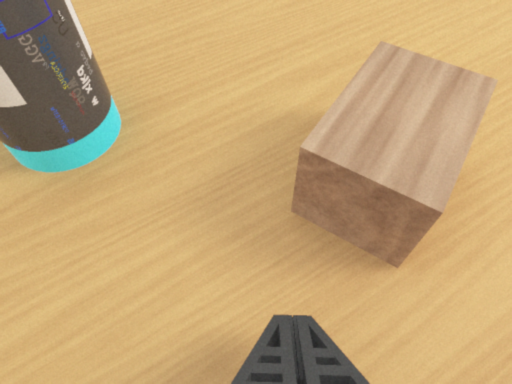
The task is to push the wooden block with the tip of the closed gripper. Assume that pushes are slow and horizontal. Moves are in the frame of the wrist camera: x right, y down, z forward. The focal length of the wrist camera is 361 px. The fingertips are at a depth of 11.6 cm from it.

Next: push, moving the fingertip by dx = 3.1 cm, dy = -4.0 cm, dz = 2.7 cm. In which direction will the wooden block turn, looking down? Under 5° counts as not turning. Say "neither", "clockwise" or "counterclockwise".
neither

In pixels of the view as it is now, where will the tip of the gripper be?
(363, 200)

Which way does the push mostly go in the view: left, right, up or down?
up

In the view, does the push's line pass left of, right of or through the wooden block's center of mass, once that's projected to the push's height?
Through it
